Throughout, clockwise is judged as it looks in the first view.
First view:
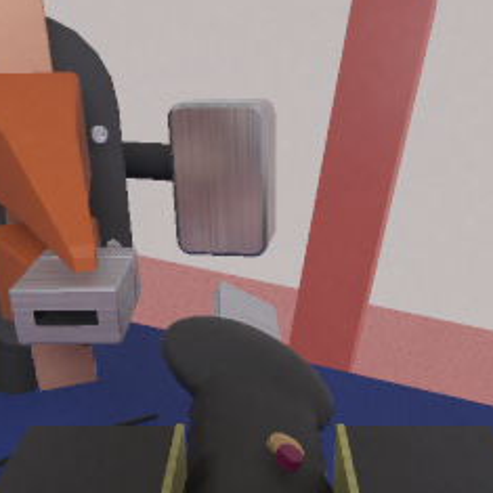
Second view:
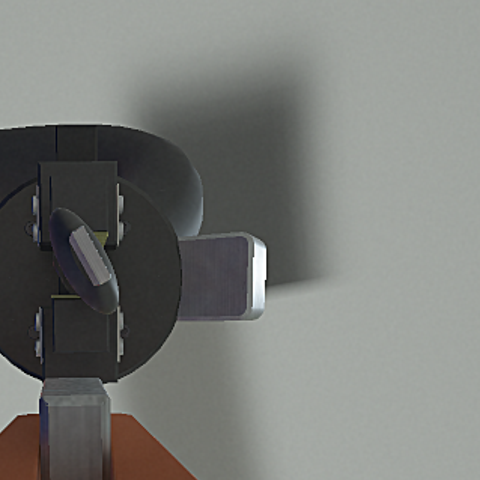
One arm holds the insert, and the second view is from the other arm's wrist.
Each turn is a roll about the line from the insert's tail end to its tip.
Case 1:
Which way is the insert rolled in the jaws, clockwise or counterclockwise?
clockwise
